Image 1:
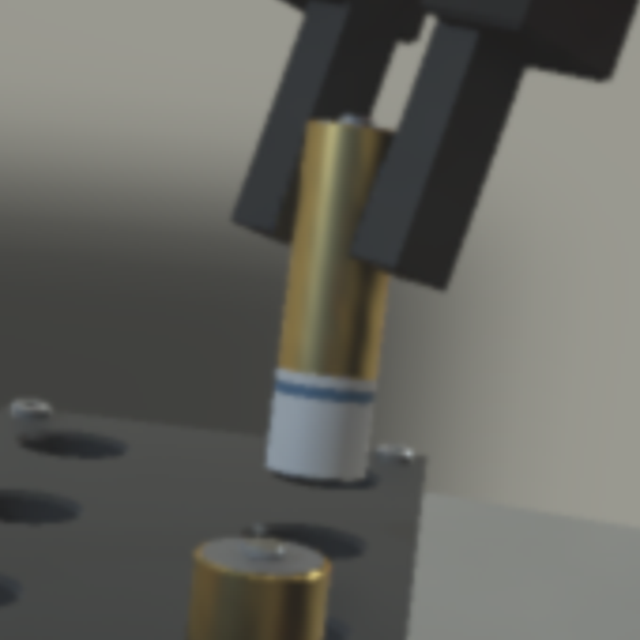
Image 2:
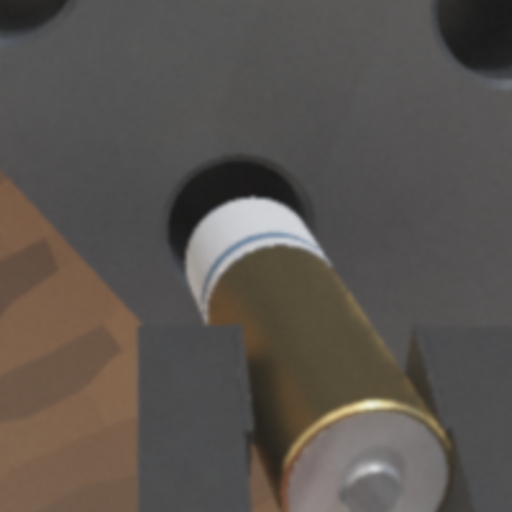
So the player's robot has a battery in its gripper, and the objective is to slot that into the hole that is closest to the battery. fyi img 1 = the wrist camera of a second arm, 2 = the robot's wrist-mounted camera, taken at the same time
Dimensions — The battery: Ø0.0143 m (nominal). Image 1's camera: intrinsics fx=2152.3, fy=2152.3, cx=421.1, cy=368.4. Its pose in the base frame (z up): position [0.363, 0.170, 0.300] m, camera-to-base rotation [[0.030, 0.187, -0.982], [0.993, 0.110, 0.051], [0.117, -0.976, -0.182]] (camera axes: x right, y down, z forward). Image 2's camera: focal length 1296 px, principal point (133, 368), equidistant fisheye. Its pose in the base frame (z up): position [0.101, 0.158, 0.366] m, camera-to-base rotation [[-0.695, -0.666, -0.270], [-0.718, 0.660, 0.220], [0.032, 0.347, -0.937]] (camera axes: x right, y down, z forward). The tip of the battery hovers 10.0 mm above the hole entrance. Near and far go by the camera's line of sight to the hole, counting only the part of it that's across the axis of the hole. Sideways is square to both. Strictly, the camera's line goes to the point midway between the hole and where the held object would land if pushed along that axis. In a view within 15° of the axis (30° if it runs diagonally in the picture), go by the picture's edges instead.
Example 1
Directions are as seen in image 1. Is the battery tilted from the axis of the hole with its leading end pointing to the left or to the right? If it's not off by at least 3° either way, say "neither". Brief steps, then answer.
Leading end at (315, 473)
50 mm back along its center line: (357, 126)
If it were straight, that would be at (353, 126)
The difference has a component of 3.1 px to the right
At about 7.11 px/mm, that's 3.1 / 7.11 = 0.4 mm
Its tail end leans asin(0.4 / 50) = 0° that way
=> neither
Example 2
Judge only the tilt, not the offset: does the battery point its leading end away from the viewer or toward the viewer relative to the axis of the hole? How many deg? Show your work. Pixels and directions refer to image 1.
If it were straight, the battery would be seen about 76° from end-on
It's seen about 83° from end-on
Its tail end leans 83 - 76 = 7° away from the viewer, so its leading end points toward the viewer
=> Toward, 7°
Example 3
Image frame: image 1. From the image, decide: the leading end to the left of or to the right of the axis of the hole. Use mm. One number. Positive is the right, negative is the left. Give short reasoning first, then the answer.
Leading end at (315, 473), hole at (305, 540)
Gap along the axis ≈ 10.0 mm
Pushed straight in, it lands at (307, 540)
Its miss has a component of 2.3 px to the right
Scale that way ≈ 6.93 px/mm
Offset = 2.3 / 6.93 = 0.3 mm
=> 0.3
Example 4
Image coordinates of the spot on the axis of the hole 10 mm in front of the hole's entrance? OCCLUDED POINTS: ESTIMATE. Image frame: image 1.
(312, 473)
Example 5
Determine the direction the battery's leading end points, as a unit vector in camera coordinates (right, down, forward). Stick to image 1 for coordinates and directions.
[-0.12, 0.99, 0.07]
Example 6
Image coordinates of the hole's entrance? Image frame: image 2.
(238, 231)
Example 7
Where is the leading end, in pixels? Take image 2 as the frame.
(248, 258)
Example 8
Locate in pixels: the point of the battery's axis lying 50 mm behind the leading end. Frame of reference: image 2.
(368, 487)
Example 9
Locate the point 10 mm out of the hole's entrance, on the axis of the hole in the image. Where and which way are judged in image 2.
(248, 253)
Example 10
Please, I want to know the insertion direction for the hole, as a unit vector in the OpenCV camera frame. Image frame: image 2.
[-0.03, -0.35, 0.94]
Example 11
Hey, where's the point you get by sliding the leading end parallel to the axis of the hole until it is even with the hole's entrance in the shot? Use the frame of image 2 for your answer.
(239, 236)
